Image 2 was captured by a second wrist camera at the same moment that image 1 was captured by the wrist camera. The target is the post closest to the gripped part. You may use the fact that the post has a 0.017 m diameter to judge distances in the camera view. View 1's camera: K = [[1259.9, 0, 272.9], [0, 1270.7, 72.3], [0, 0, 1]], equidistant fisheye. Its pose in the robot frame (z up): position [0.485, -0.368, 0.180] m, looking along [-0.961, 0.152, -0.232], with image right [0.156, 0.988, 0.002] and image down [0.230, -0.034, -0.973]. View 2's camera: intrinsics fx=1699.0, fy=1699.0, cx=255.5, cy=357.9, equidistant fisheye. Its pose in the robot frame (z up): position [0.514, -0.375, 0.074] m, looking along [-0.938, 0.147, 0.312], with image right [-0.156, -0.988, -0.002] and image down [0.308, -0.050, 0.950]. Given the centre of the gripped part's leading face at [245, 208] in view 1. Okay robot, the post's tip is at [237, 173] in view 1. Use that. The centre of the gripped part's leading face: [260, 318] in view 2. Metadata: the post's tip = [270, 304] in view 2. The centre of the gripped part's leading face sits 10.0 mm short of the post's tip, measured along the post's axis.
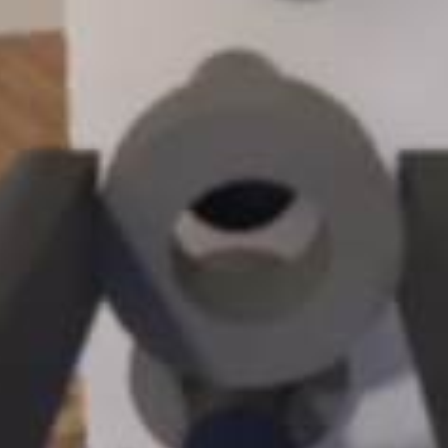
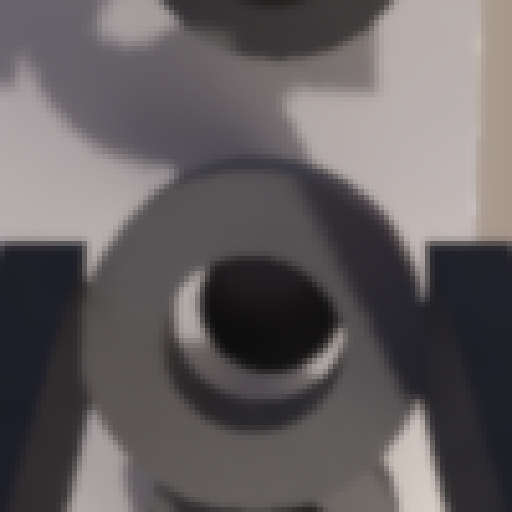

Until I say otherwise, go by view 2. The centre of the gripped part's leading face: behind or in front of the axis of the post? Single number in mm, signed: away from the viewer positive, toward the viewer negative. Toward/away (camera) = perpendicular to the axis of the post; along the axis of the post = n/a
-1.3

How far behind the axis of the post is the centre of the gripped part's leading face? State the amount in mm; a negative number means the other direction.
-1.3
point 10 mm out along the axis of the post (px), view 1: [238, 198]
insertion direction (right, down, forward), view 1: [-0.03, -0.23, 0.97]
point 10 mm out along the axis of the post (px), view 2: [268, 330]
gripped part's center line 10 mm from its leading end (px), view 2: [254, 339]
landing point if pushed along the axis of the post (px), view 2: [262, 292]
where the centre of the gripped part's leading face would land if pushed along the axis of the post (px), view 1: [244, 183]

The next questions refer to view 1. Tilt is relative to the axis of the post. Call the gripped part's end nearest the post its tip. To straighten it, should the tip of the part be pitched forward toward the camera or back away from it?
The tip should be pitched back away from the camera.

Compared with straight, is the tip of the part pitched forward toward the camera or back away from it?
The tip is pitched forward toward the camera.
